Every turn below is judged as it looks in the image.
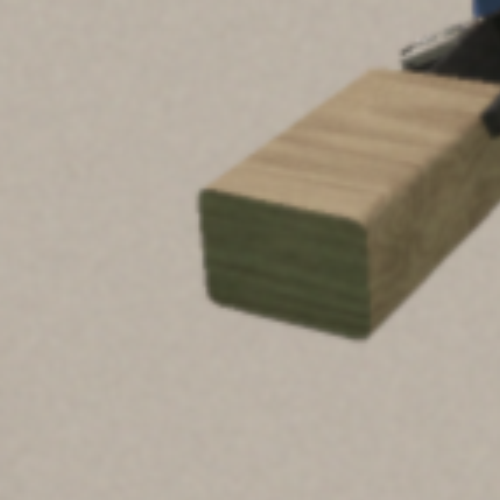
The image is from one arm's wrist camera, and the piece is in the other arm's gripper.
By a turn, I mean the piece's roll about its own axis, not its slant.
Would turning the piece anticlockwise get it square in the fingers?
yes
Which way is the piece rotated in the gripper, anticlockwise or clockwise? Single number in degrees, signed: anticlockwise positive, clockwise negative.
-27
